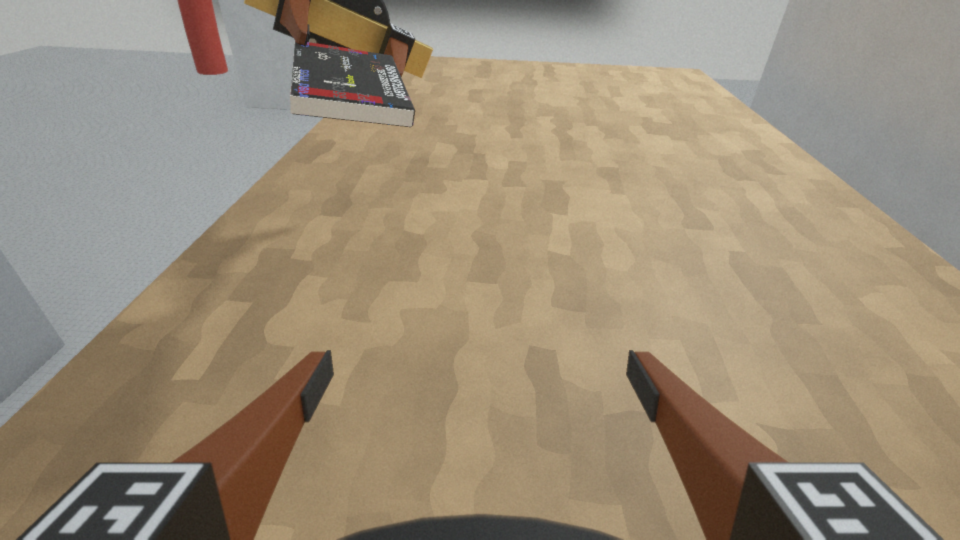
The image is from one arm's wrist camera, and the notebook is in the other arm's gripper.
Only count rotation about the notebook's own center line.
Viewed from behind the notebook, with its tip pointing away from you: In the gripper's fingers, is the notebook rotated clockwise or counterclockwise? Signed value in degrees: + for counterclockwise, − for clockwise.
-14
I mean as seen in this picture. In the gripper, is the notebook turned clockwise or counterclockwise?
Counterclockwise
